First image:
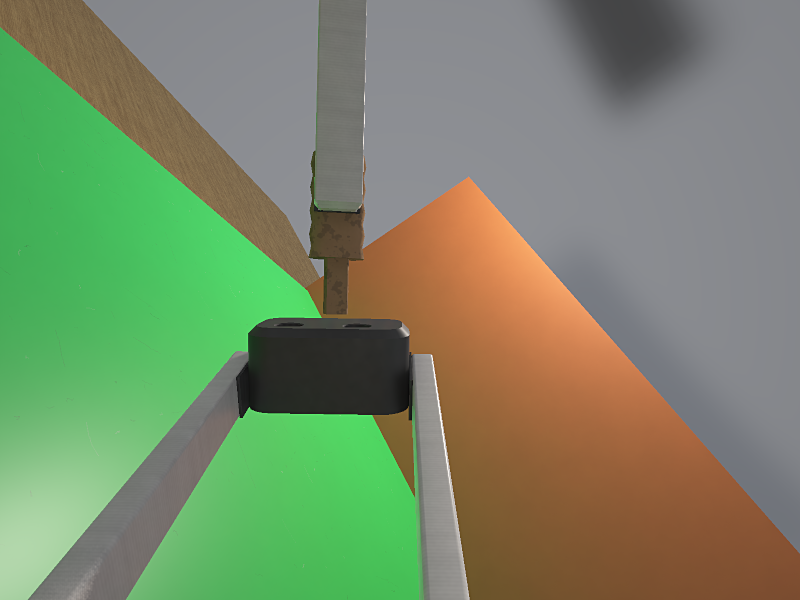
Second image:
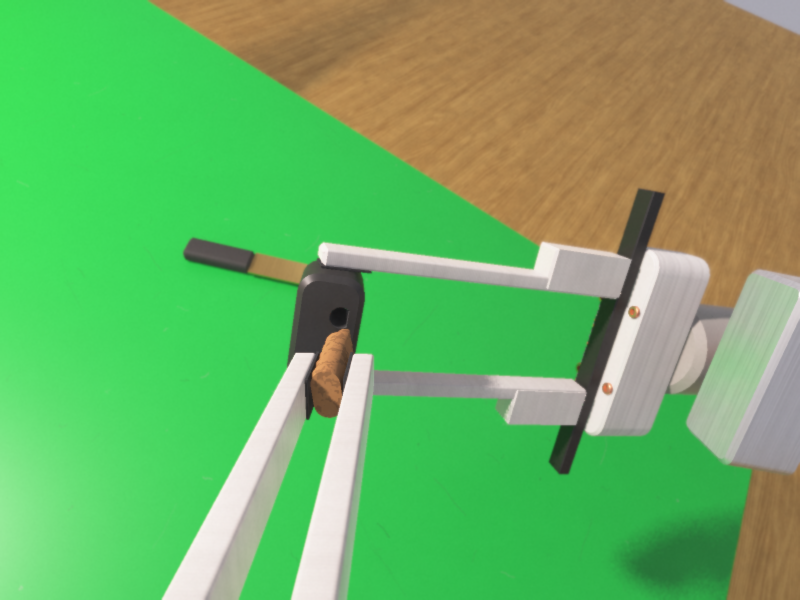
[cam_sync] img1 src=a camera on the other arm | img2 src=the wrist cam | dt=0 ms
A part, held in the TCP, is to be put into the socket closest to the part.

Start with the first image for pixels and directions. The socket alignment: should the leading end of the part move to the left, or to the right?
right
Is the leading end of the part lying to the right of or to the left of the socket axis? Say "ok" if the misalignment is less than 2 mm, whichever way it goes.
left
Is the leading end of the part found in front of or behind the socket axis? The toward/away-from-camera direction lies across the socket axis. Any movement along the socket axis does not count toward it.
in front
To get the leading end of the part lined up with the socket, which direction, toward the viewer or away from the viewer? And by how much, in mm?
away, 2 mm
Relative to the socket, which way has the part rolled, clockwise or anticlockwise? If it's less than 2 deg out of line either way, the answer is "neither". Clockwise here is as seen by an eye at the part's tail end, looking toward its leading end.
anticlockwise
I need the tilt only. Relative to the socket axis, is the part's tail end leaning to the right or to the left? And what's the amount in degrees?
right, 1.1 deg
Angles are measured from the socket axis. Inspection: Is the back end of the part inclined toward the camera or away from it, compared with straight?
The back end is inclined 6.4° away from the camera.
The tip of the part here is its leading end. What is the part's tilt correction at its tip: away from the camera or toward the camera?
The tip needs 6.4° away from the camera.
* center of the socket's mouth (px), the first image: [357, 325]
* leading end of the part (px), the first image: [335, 314]
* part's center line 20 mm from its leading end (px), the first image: [337, 230]
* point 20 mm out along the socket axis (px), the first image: [357, 243]
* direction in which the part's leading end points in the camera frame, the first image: [-0.02, 1.00, -0.01]
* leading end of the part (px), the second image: [345, 337]
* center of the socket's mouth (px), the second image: [340, 317]
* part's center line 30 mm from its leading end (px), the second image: [331, 379]
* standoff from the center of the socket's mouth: 3 mm
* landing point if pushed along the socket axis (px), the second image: [345, 333]
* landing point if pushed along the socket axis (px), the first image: [335, 327]
